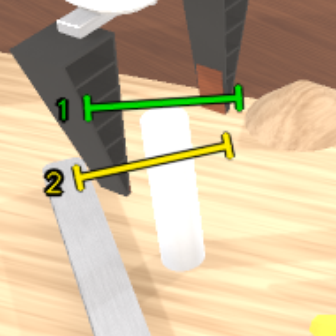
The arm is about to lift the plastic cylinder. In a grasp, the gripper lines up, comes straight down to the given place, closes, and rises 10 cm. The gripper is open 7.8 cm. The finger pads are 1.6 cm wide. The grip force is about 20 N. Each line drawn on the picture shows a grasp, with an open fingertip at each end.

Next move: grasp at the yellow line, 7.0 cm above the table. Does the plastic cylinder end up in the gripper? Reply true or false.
true
